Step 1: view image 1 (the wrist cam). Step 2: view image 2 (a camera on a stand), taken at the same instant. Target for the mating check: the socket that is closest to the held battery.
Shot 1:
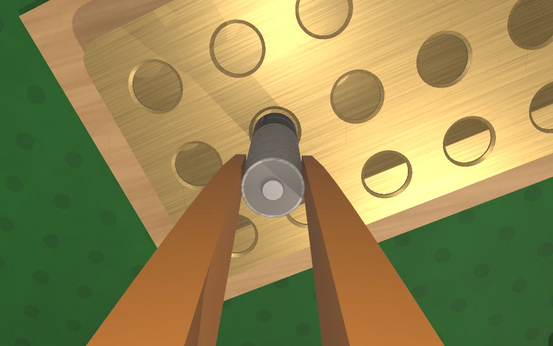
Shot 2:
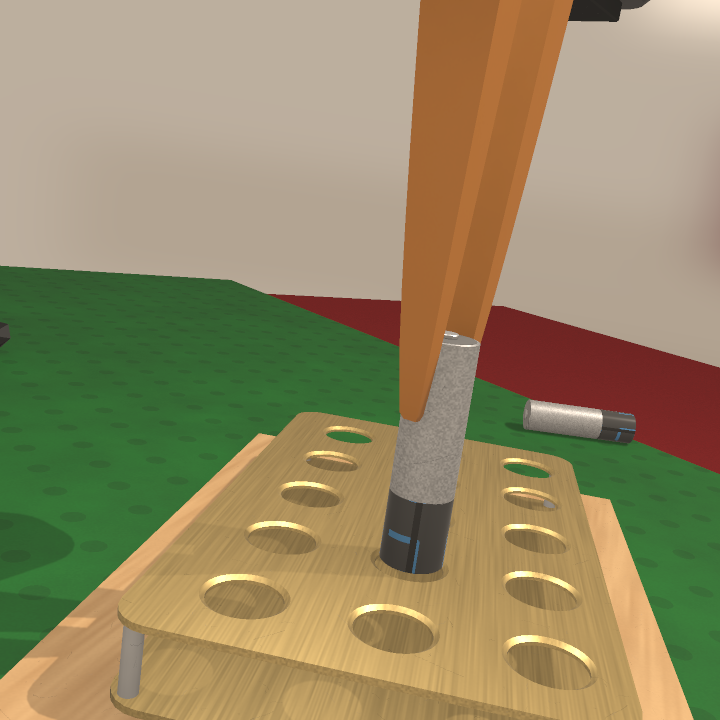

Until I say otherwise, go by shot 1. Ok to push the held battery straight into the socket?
Yes. It's lined up and straight, so slide it straight in.
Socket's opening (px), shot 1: [275, 132]
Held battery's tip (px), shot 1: [275, 133]
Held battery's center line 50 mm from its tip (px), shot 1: [273, 171]
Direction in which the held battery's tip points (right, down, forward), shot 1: [0.01, -0.33, 0.95]
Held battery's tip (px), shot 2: [410, 560]
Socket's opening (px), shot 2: [409, 563]
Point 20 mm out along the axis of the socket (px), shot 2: [420, 497]
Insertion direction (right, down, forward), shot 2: [-0.14, 0.97, 0.20]
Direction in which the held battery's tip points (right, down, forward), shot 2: [-0.14, 0.97, 0.20]
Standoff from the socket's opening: 1.1 mm
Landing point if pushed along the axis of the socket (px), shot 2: [410, 563]
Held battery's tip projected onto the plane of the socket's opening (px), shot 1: [275, 133]
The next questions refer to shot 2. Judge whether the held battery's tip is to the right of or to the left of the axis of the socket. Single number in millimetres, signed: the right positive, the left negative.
0.2
